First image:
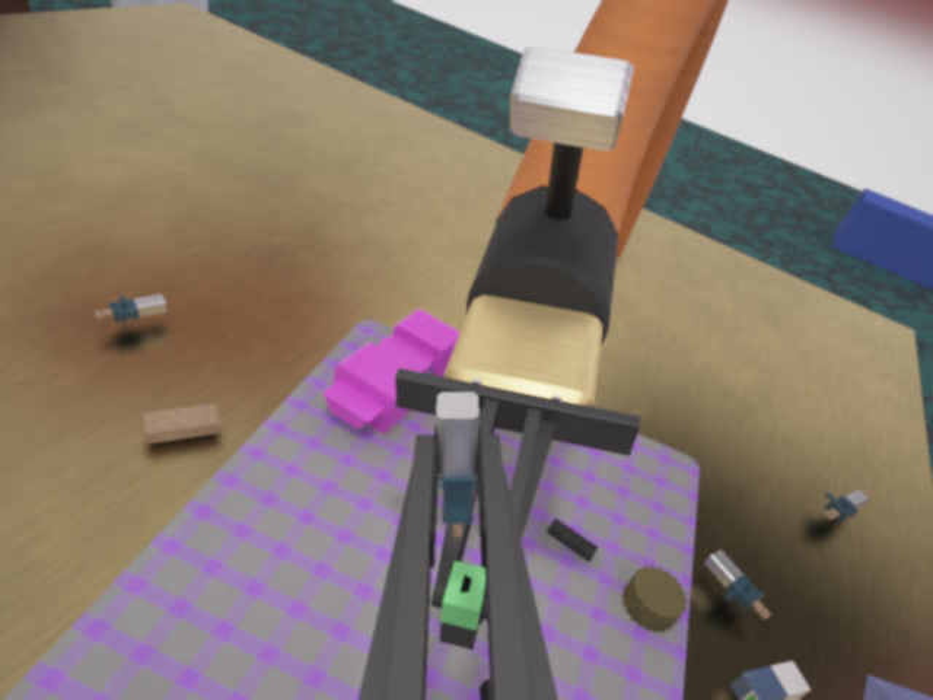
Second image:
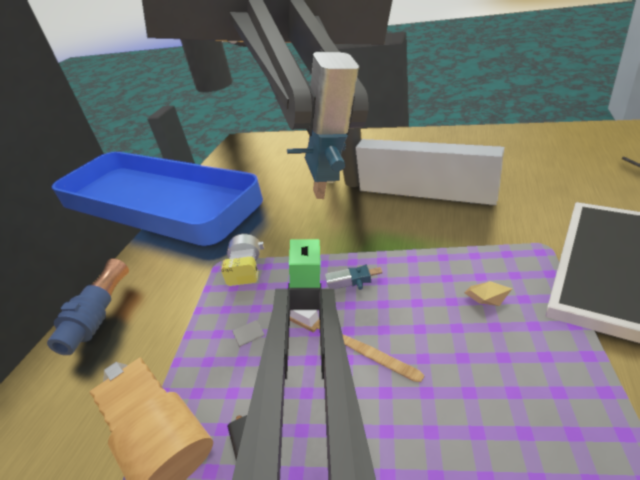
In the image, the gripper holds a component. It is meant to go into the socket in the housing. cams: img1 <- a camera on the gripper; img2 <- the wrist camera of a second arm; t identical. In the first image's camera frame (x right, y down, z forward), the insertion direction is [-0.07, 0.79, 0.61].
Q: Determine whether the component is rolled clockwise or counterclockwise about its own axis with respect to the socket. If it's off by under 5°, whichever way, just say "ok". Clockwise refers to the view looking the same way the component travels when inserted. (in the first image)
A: Counterclockwise

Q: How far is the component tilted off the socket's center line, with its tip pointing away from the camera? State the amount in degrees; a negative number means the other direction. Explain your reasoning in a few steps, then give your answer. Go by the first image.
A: If it were straight, the component would be seen about 37° from end-on
It's seen about 43° from end-on
Its rear end leans 43 - 37 = 6° away from the camera, so its tip points towards the camera
Answer: -6

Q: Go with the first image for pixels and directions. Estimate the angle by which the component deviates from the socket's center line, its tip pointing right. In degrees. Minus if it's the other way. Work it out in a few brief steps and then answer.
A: Tip at (457, 529)
30 mm back along its center line: (457, 445)
If it were straight, that would be at (465, 455)
The difference has a component of 8.5 px left
At about 3.97 px/mm, that's 8.5 / 3.97 = 2.1 mm
Its rear end leans asin(2.1 / 30) = 4° that way, so its tip points right
Answer: 4

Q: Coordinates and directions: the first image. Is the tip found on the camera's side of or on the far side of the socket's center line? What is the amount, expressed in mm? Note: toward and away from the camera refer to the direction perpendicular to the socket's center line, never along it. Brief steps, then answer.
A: The first image: tip at (457, 529), socket at (466, 584)
The second image: tip at (318, 194), socket at (304, 251)
Let g be the gap along the axis, d the offset away from the first image's camera, and s the offset to the right in the first image
s ≈ -4.1 mm
In the first image it looks 13.9 mm out along the axis: 0.54 g + 0.84 d + 0.02 s = 13.9
In the second image it looks 18.3 mm out along the axis: 0.79 g - 0.61 d - 0.09 s = 18.3
Solving: g = 23.8 mm, d = 1.4 mm
Answer: Far side, 1.4 mm
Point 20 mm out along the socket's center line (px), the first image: (471, 543)
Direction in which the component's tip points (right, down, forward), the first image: [-0.01, 0.86, 0.52]
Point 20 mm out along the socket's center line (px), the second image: (304, 203)
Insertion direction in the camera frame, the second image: [-0.02, 0.80, 0.60]
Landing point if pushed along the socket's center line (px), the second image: (316, 252)
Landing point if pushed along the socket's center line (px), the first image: (453, 578)

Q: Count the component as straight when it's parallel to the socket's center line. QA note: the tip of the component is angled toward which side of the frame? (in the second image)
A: Left

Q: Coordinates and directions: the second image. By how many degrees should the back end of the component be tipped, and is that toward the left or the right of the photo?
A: 5°, toward the left.
